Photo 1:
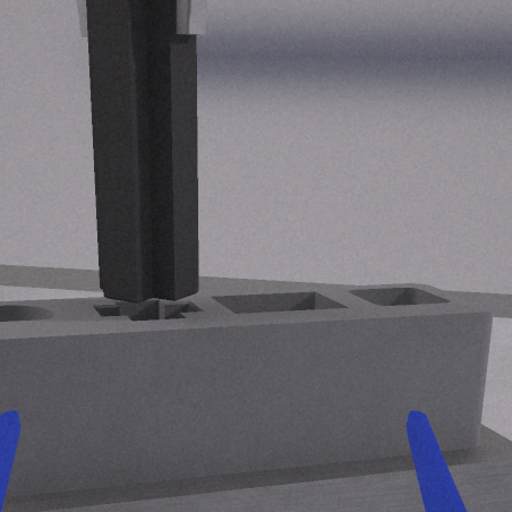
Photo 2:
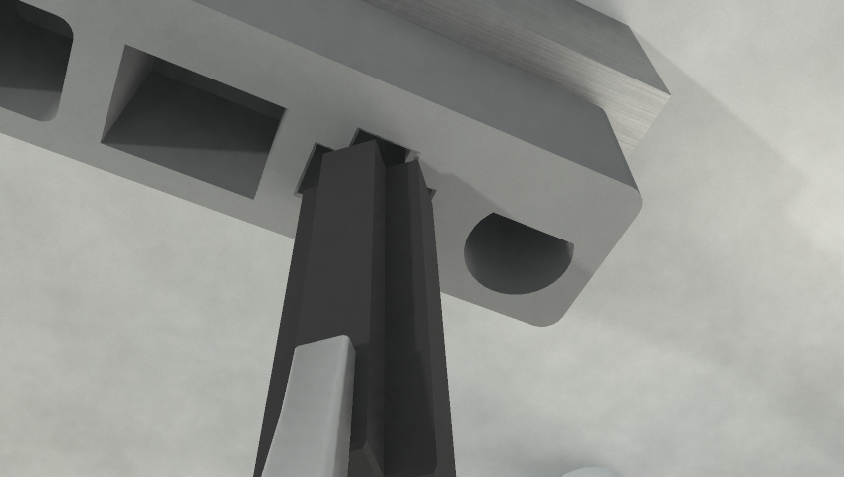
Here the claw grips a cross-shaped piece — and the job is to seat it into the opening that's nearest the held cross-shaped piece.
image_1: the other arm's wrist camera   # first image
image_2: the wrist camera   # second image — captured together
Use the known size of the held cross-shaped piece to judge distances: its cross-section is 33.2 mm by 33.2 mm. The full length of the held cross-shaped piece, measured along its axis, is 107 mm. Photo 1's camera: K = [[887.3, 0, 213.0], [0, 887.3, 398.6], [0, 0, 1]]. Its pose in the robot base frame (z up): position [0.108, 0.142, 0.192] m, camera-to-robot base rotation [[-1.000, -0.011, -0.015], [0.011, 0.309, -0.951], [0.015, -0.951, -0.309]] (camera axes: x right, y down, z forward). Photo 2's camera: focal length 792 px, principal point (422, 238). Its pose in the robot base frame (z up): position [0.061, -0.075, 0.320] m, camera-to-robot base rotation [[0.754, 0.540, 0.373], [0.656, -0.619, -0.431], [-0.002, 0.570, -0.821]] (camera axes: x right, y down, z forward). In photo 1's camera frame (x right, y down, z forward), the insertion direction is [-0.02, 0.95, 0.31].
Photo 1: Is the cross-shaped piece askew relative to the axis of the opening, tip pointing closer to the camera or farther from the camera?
farther

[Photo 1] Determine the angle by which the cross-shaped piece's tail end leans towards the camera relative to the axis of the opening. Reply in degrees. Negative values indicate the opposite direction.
2

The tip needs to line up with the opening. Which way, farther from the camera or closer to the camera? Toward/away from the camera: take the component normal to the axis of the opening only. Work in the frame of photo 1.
farther

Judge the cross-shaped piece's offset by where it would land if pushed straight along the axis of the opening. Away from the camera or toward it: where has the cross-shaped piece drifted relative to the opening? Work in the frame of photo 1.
Toward it

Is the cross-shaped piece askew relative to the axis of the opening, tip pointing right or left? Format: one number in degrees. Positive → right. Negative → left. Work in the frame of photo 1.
1

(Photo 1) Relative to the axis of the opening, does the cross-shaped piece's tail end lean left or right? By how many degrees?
left, 1 degree

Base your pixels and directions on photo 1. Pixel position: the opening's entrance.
(147, 308)

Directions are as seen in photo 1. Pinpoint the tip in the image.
(149, 292)

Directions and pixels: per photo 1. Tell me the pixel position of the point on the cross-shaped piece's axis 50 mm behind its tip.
(144, 148)

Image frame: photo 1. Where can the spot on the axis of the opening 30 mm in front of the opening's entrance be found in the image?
(146, 225)

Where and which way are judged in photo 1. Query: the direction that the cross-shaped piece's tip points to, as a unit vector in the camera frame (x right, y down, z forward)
[0.00, 0.94, 0.34]

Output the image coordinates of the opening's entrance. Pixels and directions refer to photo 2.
(364, 192)

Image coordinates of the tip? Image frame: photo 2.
(368, 195)

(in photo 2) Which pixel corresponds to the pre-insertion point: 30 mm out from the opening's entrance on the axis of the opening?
(357, 252)

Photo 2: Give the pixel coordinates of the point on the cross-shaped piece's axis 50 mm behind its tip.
(363, 307)

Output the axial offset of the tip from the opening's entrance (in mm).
6.8 mm

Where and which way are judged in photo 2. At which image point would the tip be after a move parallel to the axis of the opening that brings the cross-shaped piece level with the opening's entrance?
(369, 183)

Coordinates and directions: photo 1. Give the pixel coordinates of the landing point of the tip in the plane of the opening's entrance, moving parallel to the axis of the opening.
(149, 310)

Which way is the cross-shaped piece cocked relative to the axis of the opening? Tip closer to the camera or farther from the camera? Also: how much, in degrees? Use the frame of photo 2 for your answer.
farther, 1 degree

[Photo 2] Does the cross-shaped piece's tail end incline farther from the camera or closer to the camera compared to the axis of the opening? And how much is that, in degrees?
closer, 1 degree
